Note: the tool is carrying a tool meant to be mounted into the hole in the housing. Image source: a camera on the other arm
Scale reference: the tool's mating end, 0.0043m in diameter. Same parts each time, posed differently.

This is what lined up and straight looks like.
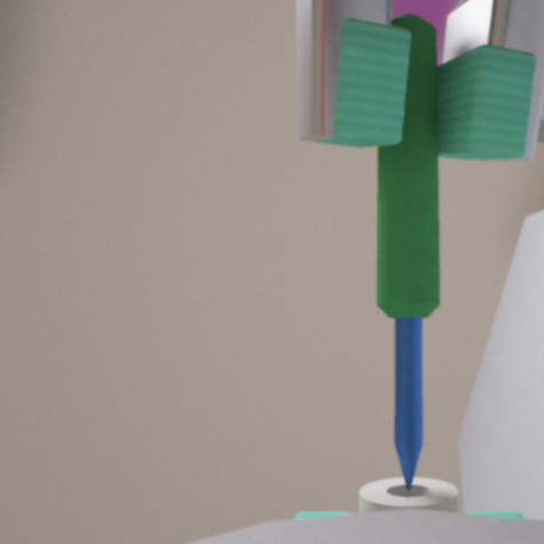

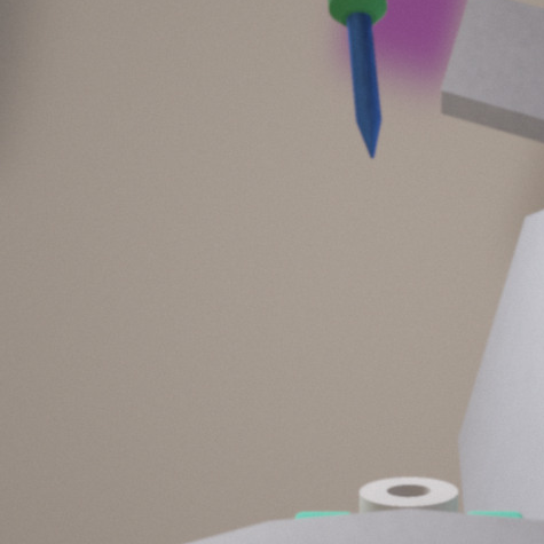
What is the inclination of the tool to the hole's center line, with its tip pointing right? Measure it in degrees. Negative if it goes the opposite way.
6

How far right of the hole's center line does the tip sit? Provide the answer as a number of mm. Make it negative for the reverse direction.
-5.7

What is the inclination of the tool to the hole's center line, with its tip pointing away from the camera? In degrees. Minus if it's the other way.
-1

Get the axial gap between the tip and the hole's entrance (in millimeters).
49.8 mm

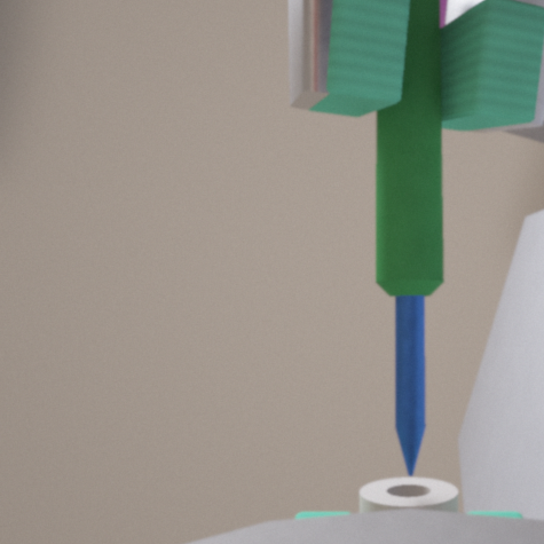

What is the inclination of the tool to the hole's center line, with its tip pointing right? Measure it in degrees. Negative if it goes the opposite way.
0

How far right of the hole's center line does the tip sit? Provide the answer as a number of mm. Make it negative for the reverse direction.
0.3

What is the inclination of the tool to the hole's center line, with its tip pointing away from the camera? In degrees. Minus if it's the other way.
2

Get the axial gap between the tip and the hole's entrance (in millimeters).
3.1 mm

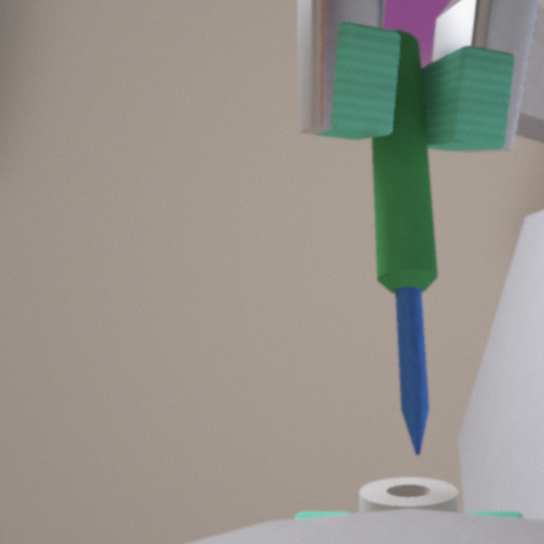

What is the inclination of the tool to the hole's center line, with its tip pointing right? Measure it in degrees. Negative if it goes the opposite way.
3

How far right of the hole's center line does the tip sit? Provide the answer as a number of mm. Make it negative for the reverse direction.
1.3

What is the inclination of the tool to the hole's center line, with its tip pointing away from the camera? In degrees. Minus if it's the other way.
-9

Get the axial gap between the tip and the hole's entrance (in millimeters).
5.0 mm

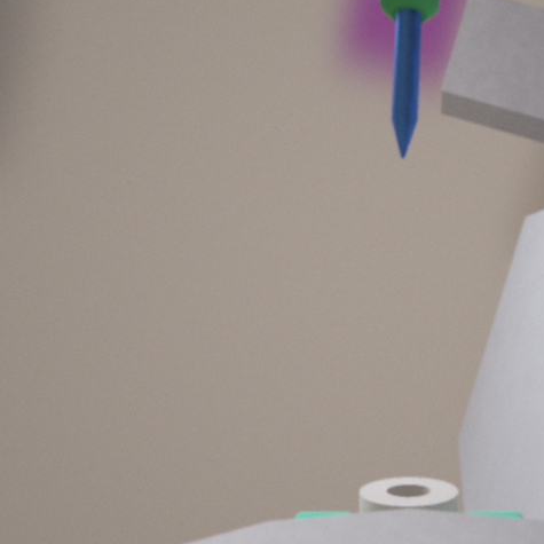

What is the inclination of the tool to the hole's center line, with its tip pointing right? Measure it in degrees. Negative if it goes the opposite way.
-2

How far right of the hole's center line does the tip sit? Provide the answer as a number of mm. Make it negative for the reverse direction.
-0.8

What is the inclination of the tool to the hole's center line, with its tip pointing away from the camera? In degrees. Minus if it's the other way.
1

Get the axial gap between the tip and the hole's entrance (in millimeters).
49.6 mm

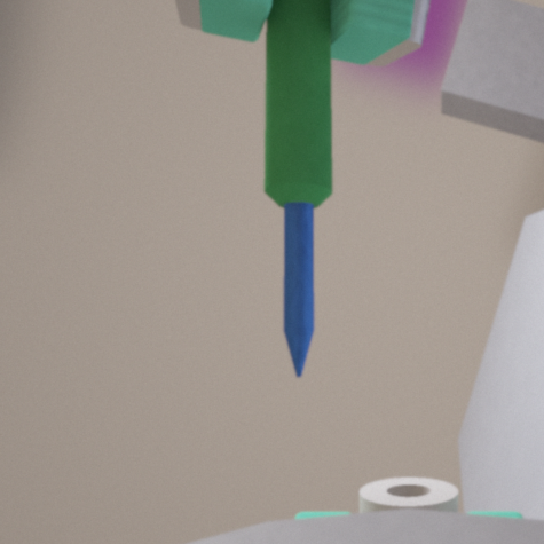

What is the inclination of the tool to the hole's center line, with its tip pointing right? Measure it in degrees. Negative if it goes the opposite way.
2

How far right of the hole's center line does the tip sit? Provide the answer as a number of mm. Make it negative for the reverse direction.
-15.7

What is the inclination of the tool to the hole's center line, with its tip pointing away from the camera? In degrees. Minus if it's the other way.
0

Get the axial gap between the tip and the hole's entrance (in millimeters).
16.4 mm

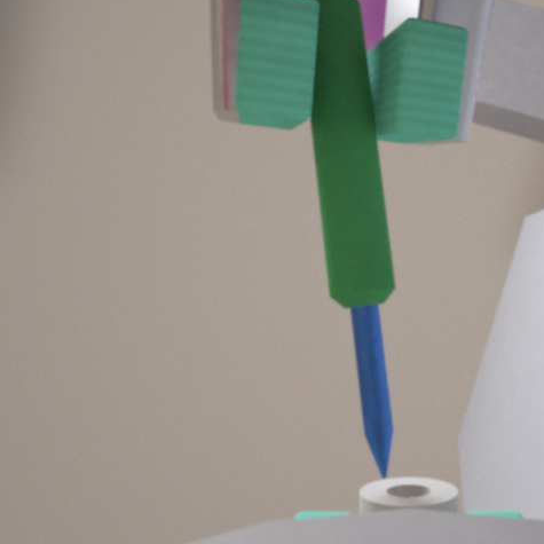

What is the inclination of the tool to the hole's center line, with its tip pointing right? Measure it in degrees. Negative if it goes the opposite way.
7

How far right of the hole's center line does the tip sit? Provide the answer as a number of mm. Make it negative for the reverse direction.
-3.5

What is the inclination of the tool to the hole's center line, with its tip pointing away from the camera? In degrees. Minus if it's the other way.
3

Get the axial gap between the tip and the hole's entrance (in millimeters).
2.1 mm

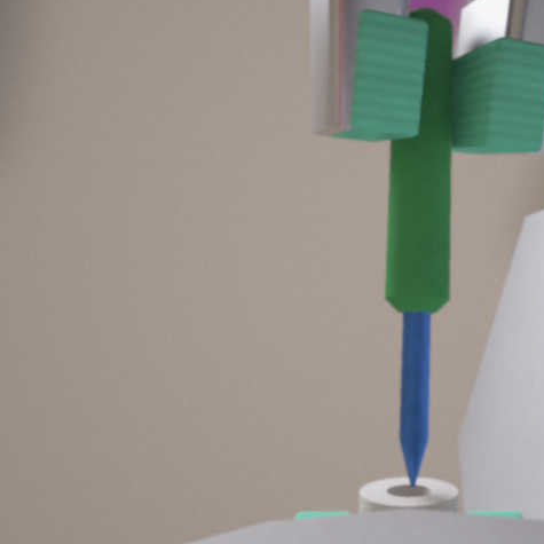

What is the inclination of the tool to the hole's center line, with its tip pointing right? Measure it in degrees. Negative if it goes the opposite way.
-2

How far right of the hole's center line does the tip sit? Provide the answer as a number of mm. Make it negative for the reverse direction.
0.6

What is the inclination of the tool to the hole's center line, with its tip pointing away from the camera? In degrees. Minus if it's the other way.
-1

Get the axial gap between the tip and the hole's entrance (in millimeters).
0.9 mm
